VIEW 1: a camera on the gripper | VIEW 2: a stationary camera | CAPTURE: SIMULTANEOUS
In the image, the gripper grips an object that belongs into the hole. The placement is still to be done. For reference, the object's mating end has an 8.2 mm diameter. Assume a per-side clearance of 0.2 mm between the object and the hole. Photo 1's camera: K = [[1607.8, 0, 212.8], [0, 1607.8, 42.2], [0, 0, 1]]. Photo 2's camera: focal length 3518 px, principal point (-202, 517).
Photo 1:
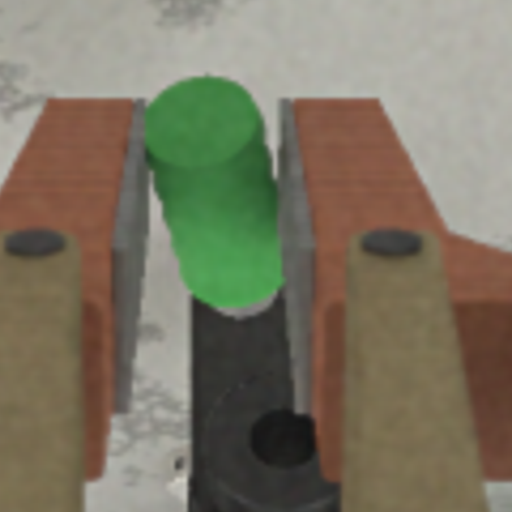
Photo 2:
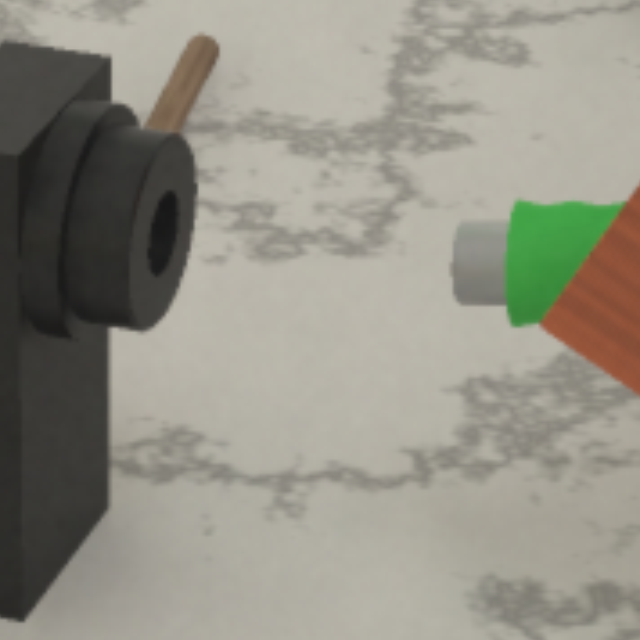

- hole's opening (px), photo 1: (284, 438)
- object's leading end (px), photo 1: (242, 286)
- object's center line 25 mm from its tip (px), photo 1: (206, 146)
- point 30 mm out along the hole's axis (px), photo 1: (279, 278)
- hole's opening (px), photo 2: (163, 233)
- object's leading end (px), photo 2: (459, 262)
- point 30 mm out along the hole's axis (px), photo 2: (458, 283)
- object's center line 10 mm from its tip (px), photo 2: (563, 264)
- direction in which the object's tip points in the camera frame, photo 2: [-0.93, -0.04, 0.36]
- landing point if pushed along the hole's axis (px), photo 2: (177, 215)
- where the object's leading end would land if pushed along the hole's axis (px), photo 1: (251, 439)
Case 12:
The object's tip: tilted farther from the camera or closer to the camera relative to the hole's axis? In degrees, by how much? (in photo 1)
farther, 6°
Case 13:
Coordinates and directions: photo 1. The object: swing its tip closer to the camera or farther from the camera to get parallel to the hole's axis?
closer
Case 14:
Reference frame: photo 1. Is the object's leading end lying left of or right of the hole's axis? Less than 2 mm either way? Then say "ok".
left
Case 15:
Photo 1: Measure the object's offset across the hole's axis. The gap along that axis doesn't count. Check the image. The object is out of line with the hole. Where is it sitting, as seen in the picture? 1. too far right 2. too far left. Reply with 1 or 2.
2
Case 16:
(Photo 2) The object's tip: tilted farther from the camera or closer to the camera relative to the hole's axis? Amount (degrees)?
closer, 3°
